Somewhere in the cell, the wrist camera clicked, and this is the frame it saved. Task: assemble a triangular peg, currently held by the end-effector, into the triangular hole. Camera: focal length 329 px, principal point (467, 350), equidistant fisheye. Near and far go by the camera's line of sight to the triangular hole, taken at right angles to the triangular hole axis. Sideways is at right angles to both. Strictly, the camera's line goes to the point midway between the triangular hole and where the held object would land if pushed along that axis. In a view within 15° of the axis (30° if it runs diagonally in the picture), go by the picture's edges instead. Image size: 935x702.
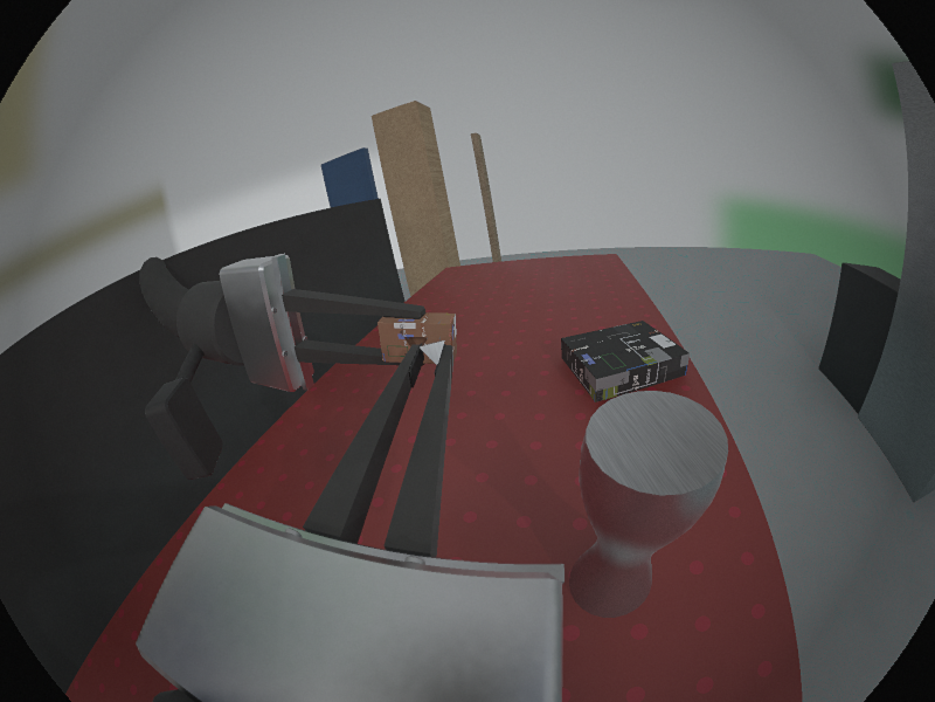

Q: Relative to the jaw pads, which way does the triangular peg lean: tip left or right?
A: Left

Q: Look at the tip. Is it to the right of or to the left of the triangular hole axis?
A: Right

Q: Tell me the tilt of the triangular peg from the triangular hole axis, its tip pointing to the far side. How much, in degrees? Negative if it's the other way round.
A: +29

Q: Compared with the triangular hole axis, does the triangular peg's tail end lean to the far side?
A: No

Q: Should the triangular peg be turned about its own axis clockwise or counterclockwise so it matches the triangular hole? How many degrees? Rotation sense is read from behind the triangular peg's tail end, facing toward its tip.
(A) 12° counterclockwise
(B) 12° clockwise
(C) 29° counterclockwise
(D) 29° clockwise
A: B

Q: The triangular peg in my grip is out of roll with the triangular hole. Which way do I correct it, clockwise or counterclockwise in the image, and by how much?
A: Clockwise, by 12°.
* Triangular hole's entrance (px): (416, 343)
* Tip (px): (432, 349)
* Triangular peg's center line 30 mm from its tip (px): (433, 350)
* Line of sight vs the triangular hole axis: 30°
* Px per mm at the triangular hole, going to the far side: 1.5
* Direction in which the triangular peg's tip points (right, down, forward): [-0.13, -0.03, 0.99]
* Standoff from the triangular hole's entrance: 0.0033 m
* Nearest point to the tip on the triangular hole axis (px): (414, 346)
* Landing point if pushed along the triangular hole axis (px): (433, 346)
